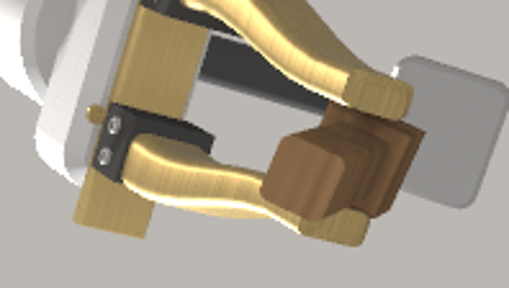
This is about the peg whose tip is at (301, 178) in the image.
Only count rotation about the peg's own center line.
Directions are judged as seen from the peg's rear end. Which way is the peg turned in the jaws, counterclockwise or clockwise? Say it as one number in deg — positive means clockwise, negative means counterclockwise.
-6
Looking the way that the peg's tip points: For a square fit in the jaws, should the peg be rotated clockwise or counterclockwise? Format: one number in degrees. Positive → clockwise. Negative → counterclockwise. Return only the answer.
6
